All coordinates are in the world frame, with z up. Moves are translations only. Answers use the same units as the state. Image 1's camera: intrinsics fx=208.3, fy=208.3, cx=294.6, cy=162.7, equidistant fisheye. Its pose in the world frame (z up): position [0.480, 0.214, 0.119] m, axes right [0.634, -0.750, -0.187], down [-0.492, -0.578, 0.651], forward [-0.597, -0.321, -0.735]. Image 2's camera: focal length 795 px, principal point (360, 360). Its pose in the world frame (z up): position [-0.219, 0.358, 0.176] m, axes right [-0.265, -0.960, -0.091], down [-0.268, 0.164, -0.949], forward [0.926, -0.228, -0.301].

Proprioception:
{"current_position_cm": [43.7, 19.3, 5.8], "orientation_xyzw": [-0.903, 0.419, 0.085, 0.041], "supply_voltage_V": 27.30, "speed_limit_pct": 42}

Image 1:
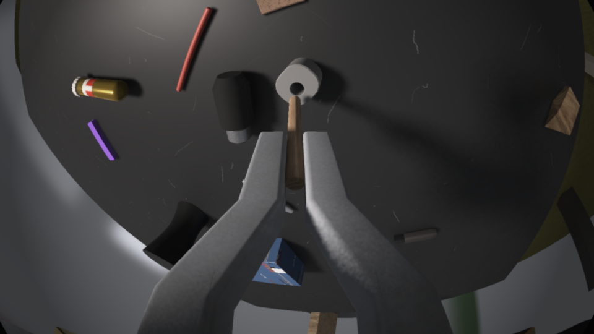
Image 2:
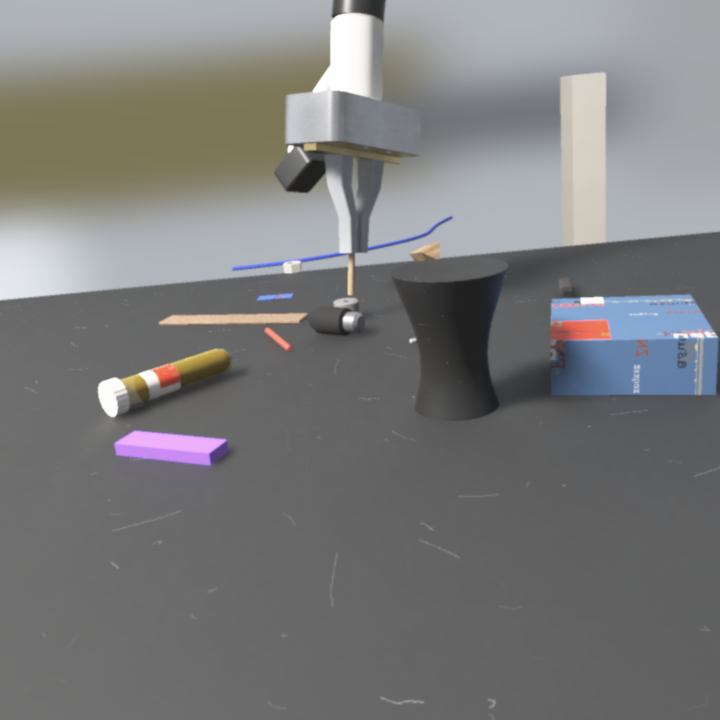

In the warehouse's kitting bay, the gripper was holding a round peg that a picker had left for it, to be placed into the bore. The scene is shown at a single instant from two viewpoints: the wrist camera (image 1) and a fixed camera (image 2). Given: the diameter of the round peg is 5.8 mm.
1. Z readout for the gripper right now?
5.8 cm
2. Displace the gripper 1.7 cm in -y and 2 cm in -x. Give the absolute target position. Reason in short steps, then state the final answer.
Now at [43.7, 19.3, 5.8]
Move by [-2.0, -1.7, 0.0]
x: 43.7 - 2.0 = 41.7
y: 19.3 - 1.7 = 17.6
z: 5.8 + 0.0 = 5.8
Answer: [41.7, 17.6, 5.8]
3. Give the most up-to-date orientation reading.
[-0.903, 0.419, 0.085, 0.041]
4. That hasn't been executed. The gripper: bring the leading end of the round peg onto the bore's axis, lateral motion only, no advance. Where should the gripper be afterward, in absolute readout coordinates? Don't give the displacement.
[44.0, 19.6, 5.8]
